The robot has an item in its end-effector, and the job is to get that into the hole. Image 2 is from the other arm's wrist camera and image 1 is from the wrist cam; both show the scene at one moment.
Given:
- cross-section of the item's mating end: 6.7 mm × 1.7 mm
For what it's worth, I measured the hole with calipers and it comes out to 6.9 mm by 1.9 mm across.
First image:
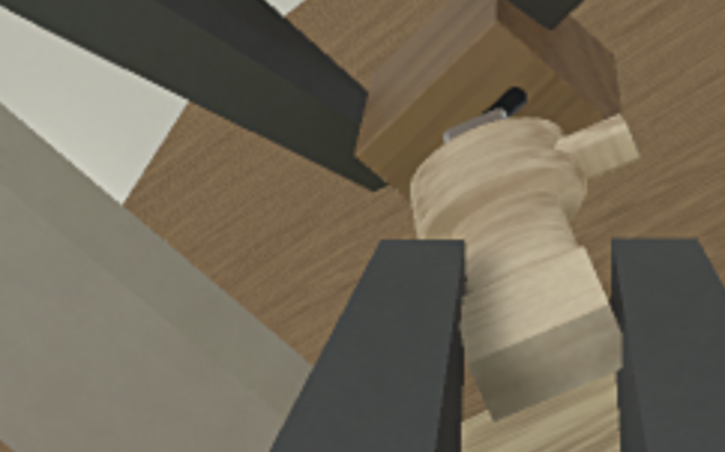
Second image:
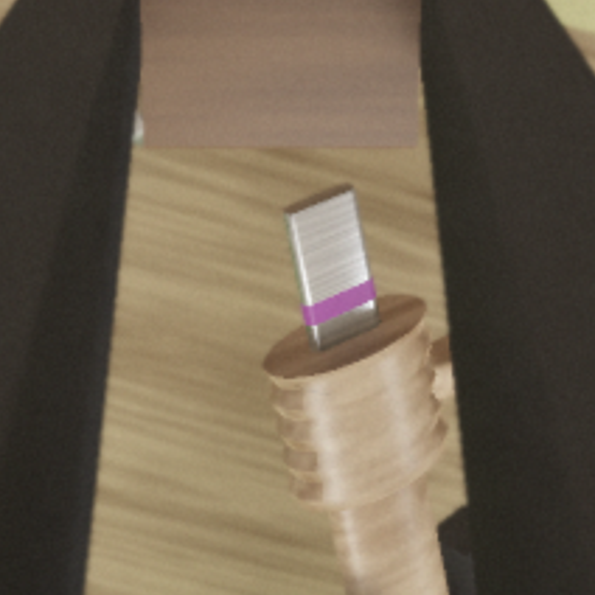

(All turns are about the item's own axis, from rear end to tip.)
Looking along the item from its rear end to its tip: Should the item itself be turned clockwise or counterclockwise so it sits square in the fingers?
clockwise
